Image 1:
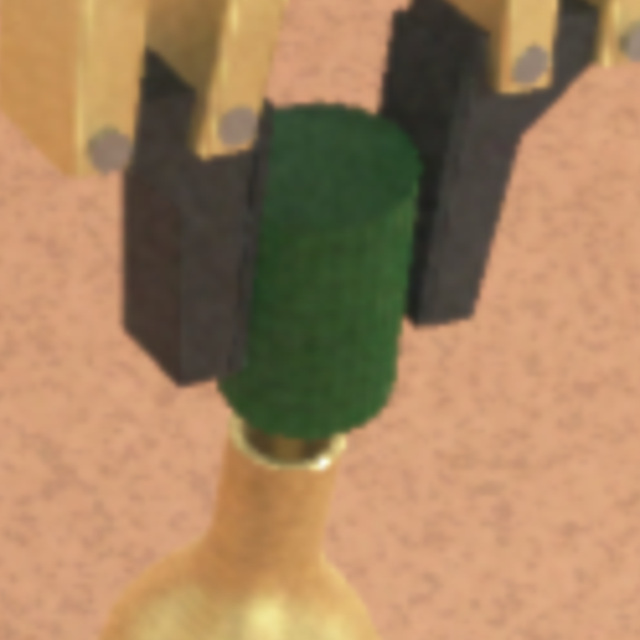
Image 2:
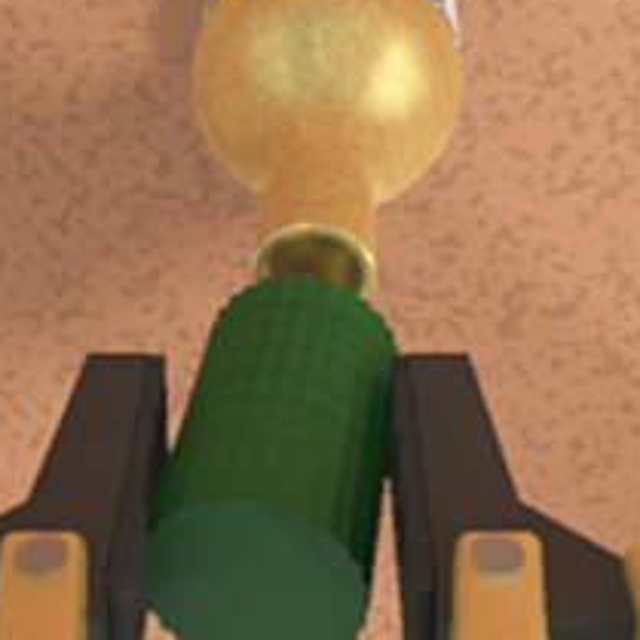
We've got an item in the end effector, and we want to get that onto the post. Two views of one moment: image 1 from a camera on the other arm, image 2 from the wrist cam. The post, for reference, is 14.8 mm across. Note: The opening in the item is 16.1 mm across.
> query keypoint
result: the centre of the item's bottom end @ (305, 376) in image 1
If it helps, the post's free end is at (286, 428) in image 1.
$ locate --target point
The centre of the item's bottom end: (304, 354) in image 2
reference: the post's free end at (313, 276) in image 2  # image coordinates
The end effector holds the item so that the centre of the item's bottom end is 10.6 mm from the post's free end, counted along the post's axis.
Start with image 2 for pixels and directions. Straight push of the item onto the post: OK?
No. Tilt the item's rear end 6° right, pivoting on its leading end. Shift the item 2.5 mm towards the camera. Then guide it straight on.
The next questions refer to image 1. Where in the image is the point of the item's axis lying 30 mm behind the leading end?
(320, 175)
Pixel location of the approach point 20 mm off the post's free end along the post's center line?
(311, 301)
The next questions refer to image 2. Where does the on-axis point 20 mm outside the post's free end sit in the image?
(305, 397)
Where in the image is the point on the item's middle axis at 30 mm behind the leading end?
(254, 574)
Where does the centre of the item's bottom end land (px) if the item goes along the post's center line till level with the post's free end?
(308, 292)
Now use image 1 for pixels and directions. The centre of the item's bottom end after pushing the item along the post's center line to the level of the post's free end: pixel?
(292, 442)
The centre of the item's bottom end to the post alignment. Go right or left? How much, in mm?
Left, 1.0 mm
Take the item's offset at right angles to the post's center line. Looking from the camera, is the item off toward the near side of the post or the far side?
Near side
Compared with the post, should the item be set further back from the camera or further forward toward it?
Further back
